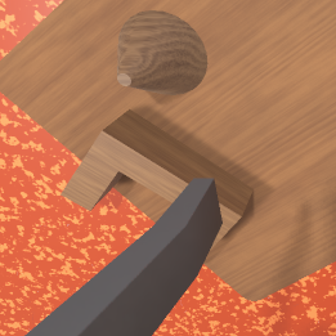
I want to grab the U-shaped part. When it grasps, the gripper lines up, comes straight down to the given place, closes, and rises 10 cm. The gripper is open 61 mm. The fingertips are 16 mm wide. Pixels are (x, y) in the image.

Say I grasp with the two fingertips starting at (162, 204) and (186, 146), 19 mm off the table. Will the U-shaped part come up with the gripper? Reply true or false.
true
